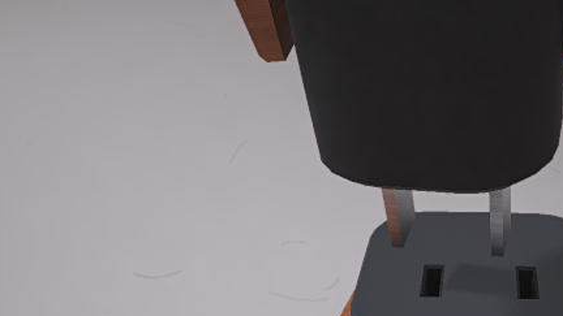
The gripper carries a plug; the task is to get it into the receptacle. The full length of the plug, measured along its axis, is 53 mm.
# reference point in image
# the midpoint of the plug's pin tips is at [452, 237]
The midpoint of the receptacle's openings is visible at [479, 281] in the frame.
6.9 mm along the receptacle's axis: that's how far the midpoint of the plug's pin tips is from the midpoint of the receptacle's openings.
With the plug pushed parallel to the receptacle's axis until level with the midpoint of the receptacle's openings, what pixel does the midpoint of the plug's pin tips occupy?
[452, 281]

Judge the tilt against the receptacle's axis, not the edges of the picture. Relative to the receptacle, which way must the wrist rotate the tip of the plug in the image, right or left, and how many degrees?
Left, 3.2 degrees

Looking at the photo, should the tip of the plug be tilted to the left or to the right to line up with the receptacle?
To the left.

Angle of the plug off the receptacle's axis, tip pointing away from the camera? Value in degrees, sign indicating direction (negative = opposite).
10.9

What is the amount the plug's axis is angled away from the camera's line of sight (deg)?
48.2 deg

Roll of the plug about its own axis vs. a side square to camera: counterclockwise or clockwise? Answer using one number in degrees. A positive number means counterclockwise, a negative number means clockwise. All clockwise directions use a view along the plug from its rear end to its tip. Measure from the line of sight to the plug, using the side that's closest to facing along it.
-15.5

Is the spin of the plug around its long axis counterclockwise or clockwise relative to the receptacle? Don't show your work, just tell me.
clockwise

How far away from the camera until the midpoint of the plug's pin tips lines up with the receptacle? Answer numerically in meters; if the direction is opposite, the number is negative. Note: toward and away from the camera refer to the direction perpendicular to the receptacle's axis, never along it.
0.0000

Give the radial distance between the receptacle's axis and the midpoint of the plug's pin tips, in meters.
0.0036 m

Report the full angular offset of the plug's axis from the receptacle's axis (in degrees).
11.4 deg
